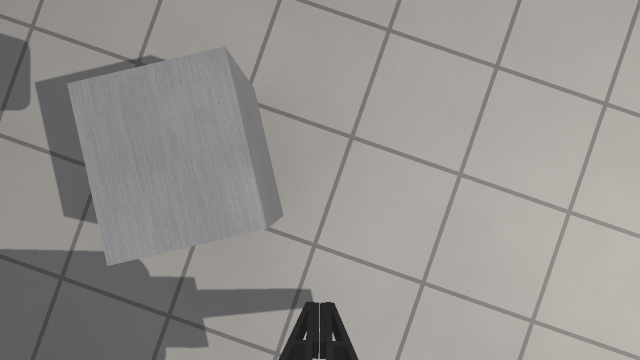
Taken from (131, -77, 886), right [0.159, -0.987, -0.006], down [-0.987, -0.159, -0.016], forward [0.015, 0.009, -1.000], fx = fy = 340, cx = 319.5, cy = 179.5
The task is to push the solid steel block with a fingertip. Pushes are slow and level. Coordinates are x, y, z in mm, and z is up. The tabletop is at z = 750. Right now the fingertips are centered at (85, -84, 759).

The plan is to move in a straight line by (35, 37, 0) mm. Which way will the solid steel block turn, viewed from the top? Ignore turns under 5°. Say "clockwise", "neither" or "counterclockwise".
neither

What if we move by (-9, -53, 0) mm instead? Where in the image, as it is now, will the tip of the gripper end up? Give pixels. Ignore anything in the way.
(456, 358)
